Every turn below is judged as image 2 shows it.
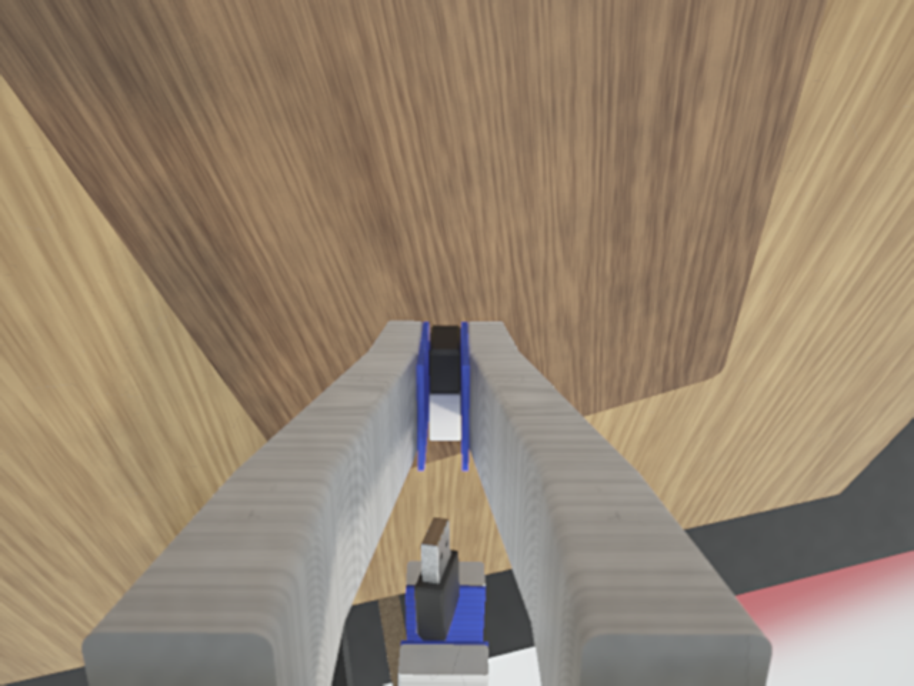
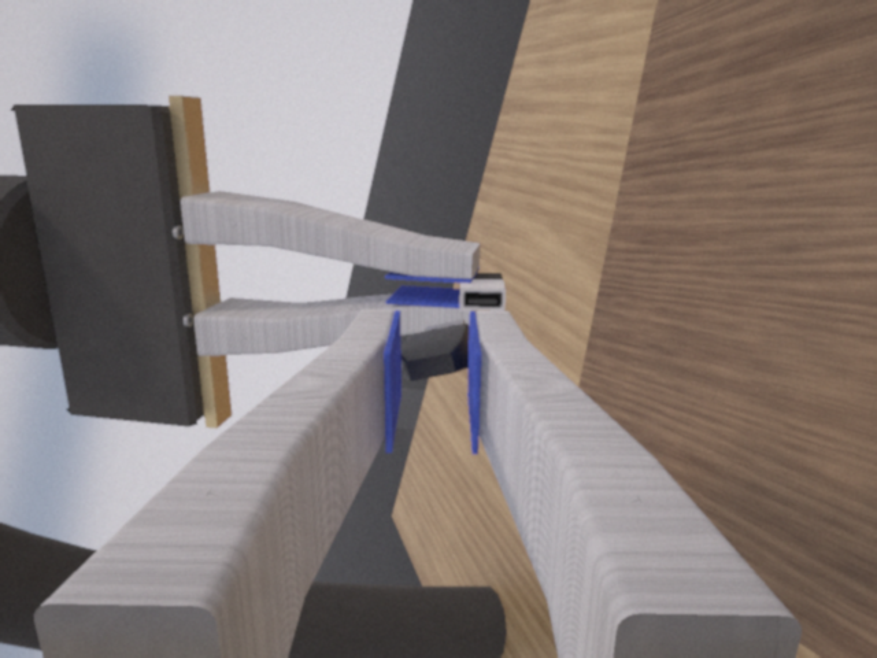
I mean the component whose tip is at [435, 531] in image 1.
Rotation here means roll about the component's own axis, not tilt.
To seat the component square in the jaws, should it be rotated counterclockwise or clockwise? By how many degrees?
clockwise, 14°

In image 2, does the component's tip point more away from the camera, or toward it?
away
